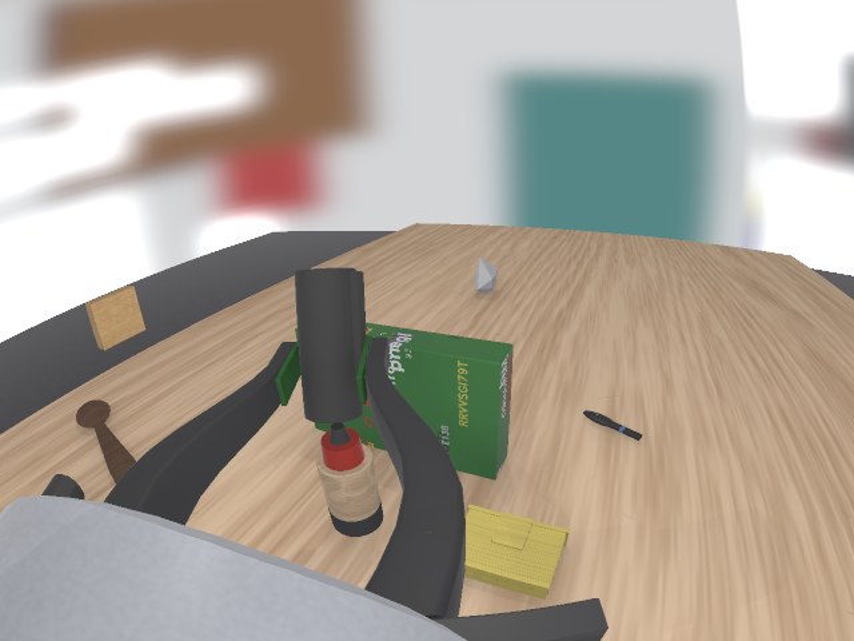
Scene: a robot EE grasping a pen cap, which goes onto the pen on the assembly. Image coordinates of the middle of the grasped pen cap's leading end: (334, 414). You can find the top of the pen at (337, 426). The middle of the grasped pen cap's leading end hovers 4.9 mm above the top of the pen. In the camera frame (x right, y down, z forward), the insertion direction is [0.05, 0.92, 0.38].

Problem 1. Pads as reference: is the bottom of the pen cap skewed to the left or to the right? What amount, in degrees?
Left, 1°
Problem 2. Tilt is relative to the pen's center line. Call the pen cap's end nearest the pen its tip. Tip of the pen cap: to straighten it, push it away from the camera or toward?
Away
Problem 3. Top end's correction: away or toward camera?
toward
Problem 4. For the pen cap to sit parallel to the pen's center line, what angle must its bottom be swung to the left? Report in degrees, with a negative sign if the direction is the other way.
-6
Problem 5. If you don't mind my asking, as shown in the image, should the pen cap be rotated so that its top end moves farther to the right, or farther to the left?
Its top end should move 6° farther to the left.
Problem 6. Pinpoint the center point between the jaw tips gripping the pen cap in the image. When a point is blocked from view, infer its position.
(335, 349)
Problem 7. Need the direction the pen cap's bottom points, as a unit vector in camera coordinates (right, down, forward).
[0.04, 1.00, 0.06]
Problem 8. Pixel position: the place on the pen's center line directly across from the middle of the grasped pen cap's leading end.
(335, 414)
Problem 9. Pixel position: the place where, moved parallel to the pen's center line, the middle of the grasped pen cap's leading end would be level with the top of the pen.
(336, 426)
